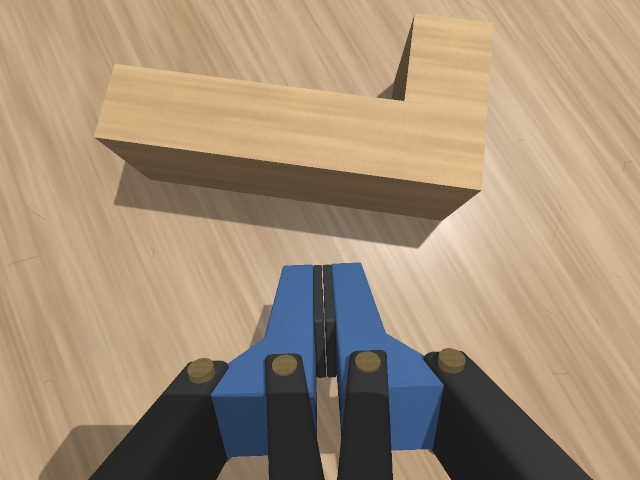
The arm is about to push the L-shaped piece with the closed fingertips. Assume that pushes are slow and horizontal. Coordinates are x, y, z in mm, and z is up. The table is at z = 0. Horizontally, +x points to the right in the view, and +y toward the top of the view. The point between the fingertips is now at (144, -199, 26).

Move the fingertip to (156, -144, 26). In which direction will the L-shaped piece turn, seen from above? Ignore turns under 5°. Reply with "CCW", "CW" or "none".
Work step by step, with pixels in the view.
The push goes from (323, 291) to (360, 115).
In the view, it goes mostly up.
The center of mass is at (325, 138). Projected to the push's height, it's at (325, 125).
The push's line passes right of the center of mass.
Pushing up, right of the center of mass, turns it counterclockwise.
Answer: CCW

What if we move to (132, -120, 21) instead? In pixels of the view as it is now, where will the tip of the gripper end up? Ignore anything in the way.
(286, 58)

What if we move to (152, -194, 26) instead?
(351, 275)
